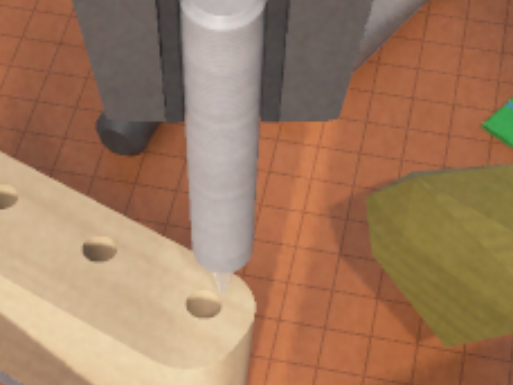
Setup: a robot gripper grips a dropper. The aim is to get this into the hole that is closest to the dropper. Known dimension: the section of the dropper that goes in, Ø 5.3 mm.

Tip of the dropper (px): (222, 291)
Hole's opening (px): (203, 304)
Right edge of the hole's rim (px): (221, 306)
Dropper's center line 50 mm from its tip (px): (222, 123)
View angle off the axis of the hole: 39°
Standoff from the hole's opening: 1 mm
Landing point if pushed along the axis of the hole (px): (222, 296)
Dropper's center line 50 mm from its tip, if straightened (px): (244, 46)
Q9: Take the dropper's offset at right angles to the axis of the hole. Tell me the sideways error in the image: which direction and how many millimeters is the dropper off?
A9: Right, 3 mm
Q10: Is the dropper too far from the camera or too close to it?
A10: Too far from the camera, by 2 mm.
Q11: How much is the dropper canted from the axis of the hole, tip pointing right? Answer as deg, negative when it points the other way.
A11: 2
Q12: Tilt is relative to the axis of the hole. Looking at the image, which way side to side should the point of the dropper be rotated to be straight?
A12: Left
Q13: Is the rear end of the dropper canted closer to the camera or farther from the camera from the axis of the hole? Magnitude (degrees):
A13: Closer, 15°
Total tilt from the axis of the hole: 15°
